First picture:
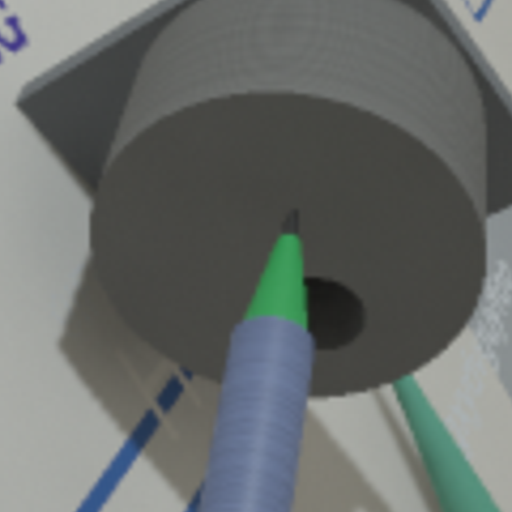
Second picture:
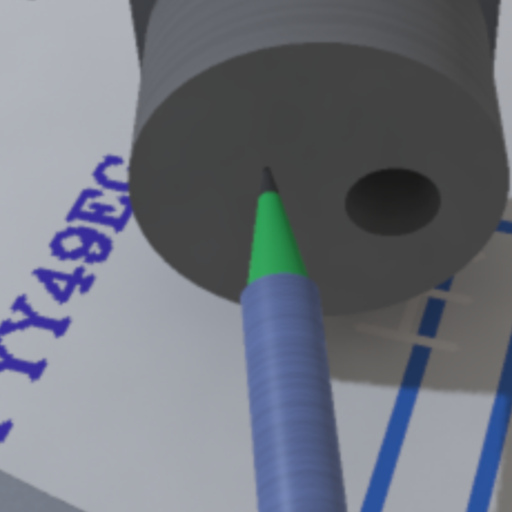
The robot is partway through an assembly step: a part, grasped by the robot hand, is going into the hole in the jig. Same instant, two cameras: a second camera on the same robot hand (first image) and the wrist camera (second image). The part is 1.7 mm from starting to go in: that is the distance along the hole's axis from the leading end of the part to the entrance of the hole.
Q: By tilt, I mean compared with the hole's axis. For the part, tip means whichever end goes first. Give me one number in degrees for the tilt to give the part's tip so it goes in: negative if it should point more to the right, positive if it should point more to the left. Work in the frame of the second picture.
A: -5°
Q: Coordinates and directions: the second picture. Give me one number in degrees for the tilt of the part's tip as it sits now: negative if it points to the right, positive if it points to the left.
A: +5°
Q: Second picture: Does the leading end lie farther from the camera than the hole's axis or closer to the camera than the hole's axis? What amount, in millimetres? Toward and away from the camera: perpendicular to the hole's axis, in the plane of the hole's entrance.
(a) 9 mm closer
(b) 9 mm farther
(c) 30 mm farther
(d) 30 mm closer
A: a
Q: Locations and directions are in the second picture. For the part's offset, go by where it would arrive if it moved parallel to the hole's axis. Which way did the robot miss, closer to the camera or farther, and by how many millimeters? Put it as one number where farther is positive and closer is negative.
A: -9 mm
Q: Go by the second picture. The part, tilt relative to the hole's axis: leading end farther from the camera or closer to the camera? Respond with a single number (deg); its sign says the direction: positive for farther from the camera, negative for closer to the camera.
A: -4
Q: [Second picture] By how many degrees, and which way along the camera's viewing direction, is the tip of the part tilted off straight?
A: 4° toward the camera
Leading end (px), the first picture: (293, 211)
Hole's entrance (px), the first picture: (316, 315)
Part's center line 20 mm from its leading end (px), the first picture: (275, 327)
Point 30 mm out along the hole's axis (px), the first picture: (293, 475)
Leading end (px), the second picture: (266, 169)
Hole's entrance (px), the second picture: (392, 203)
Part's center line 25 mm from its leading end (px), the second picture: (281, 313)
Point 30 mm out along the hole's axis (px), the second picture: (404, 365)
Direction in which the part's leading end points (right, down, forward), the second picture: [-0.12, -0.77, 0.62]
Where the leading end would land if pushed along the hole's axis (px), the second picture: (266, 161)
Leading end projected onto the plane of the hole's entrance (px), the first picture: (295, 203)
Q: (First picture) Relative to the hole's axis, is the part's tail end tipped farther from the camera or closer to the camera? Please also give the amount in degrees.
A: 7 degrees farther
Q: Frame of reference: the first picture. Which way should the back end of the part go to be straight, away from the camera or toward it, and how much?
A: Toward the camera, 7 degrees.
